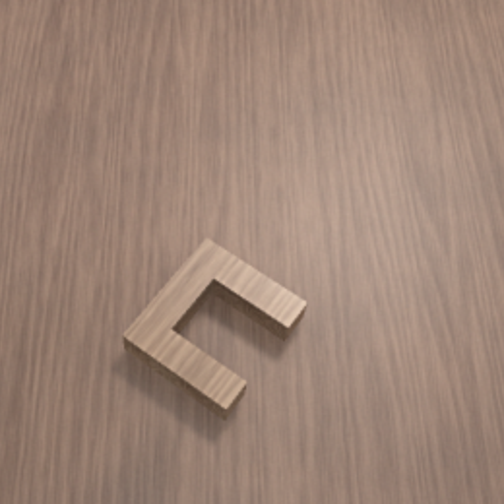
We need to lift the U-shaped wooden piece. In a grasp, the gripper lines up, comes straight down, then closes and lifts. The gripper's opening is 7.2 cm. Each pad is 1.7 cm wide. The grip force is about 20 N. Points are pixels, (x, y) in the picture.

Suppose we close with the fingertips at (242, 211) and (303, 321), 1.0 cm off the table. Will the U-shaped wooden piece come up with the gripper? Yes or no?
No
